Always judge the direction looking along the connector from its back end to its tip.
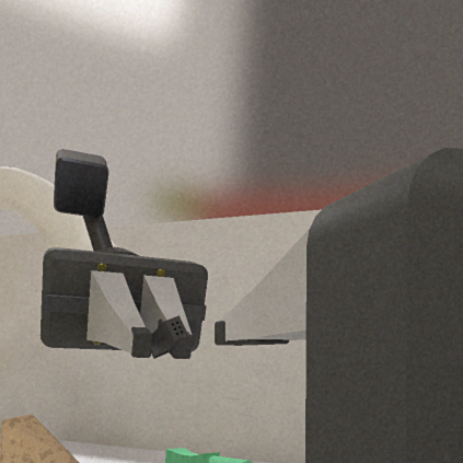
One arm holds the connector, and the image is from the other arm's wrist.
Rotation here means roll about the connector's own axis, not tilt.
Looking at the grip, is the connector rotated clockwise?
Yes
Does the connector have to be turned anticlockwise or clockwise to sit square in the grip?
Anticlockwise
